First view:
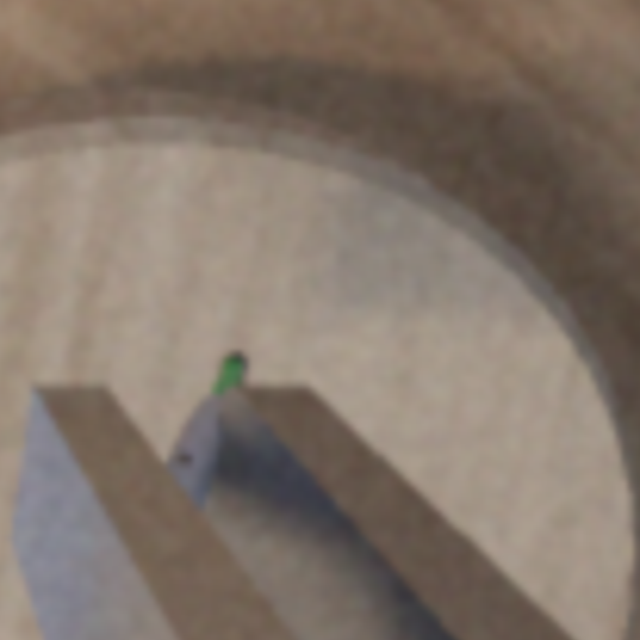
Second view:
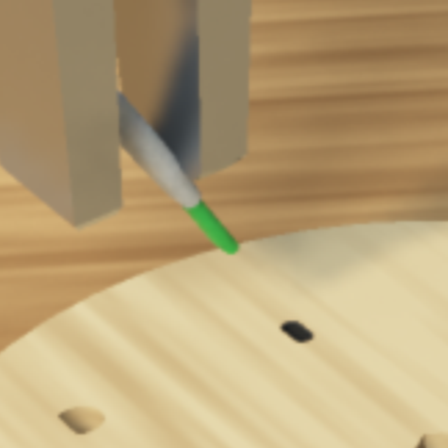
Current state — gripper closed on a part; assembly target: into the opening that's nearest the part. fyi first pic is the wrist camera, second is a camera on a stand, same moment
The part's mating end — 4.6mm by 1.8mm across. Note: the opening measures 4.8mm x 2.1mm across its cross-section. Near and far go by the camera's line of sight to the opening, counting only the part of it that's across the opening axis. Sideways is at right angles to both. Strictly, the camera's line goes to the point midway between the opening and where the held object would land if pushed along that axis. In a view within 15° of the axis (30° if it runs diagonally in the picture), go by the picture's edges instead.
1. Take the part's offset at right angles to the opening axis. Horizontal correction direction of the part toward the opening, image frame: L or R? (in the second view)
R

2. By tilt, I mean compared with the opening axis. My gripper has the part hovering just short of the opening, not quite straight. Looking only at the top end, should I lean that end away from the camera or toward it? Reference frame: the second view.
Away from the camera.

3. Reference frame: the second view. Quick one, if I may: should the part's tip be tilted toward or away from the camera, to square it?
Toward

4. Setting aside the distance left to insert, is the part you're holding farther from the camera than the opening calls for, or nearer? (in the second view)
Farther

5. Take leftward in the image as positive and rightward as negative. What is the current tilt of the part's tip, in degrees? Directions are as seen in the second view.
-23.2°
